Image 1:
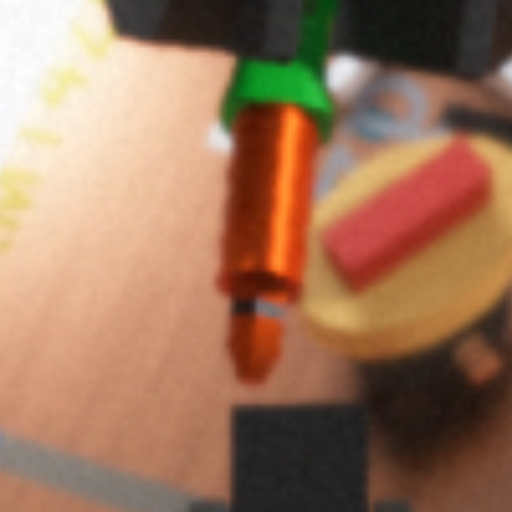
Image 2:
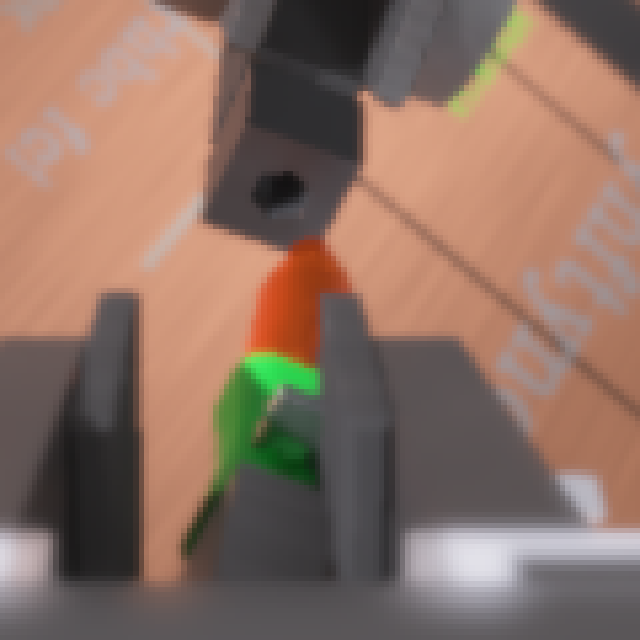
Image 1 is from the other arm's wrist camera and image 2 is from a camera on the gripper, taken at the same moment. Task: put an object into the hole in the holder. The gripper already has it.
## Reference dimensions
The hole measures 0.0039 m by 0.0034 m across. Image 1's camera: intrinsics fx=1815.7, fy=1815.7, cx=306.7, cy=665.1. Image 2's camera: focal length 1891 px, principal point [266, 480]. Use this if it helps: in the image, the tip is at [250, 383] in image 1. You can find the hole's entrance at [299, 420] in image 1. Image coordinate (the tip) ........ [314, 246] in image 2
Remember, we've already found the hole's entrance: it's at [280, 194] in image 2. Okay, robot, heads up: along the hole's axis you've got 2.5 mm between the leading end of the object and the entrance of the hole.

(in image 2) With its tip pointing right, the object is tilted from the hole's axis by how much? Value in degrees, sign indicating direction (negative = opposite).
5.2

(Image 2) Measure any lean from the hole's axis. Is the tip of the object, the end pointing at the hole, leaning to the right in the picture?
Yes

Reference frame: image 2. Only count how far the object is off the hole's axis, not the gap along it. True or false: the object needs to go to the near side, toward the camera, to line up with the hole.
True

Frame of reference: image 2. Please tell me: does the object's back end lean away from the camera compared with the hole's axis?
No

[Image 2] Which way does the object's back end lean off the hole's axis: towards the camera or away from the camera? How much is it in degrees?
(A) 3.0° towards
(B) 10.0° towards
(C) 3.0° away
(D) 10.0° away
A

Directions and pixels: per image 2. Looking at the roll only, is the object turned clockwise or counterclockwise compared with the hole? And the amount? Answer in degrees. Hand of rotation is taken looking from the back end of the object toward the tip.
Counterclockwise, 0.5°

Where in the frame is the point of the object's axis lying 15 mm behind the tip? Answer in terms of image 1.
[275, 133]

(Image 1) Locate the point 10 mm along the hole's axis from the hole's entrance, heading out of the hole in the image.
[297, 251]

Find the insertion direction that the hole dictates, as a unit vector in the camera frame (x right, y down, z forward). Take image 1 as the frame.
[0.01, 0.99, -0.10]

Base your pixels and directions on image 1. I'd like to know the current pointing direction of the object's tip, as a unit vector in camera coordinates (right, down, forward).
[-0.10, 0.99, -0.08]

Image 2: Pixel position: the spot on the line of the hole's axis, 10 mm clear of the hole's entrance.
[272, 300]

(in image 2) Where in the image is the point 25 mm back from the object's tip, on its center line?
[256, 528]

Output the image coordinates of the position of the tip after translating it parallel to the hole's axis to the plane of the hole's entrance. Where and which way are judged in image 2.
[316, 221]

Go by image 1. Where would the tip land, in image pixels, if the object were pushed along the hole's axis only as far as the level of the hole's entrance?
[250, 425]

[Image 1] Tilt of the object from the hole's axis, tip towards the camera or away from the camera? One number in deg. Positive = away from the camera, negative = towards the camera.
1.2
